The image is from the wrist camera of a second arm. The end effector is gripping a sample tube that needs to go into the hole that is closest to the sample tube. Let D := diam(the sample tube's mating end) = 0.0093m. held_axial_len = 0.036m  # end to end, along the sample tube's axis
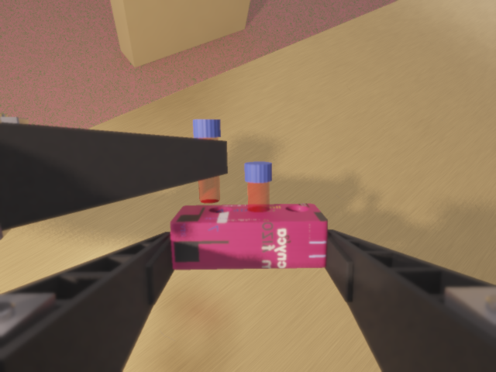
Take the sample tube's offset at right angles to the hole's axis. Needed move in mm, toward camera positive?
5 mm
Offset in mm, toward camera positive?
-5 mm
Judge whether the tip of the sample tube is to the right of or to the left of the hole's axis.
left
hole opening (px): [220, 209]
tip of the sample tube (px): [209, 201]
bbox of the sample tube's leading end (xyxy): [200, 199, 219, 203]
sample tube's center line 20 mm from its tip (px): [208, 156]
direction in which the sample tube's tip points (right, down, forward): [0.01, 0.98, 0.19]
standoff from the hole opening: 3 mm
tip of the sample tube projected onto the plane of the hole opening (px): [210, 207]
